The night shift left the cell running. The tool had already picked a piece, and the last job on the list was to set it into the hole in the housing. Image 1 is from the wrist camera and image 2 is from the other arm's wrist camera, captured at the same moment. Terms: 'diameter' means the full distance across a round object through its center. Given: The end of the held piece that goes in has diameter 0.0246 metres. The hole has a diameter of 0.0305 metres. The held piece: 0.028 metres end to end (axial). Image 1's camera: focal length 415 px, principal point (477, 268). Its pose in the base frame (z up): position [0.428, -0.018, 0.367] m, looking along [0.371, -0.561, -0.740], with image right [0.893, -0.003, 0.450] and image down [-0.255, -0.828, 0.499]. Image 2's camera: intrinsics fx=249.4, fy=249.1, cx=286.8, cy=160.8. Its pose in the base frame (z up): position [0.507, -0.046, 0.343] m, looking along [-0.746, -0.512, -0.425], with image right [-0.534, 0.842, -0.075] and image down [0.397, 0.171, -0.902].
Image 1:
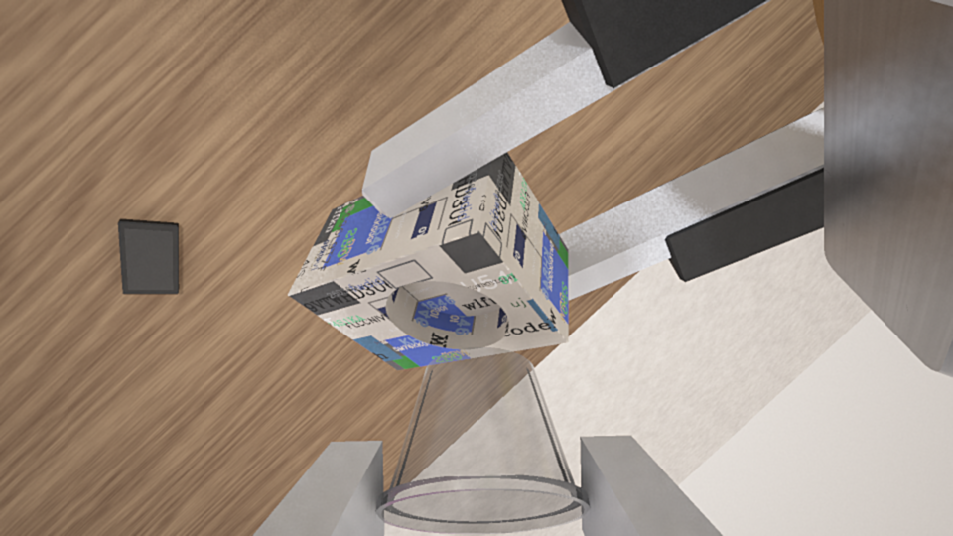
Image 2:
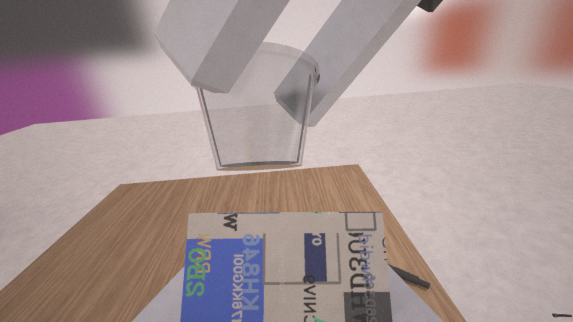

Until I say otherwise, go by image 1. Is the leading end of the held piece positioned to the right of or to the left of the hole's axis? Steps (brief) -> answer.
Leading end at (479, 375), hole at (447, 319)
Gap along the axis ≈ 13.1 mm
Pushed straight in, it lands at (486, 325)
Its miss has a component of 40.4 px right
Scale that way ≈ 4.09 px/mm
Offset = 40.4 / 4.09 = 9.9 mm
=> Right

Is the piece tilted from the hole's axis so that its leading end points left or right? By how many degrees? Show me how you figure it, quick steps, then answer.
Leading end at (479, 375)
20 mm back along its center line: (481, 471)
If it were straight, that would be at (466, 471)
The difference has a component of 15.2 px right
At about 5.16 px/mm, that's 15.2 / 5.16 = 2.9 mm
Its tail end leans asin(2.9 / 20) = 8° that way, so its leading end points left
=> Left, 8 deg

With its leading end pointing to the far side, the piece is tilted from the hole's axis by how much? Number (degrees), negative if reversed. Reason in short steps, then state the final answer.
If it were straight, the piece would be seen about 66° from end-on
It's seen about 63° from end-on
Its tail end leans 66 - 63 = 3° to the near side, so its leading end points to the far side
=> 3
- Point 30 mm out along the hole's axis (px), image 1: (419, 446)
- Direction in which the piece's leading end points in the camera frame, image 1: [-0.02, -0.75, 0.66]
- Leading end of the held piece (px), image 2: (260, 168)
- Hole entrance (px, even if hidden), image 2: (280, 214)
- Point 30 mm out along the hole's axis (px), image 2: (280, 123)
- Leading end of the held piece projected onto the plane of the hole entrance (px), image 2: (259, 213)
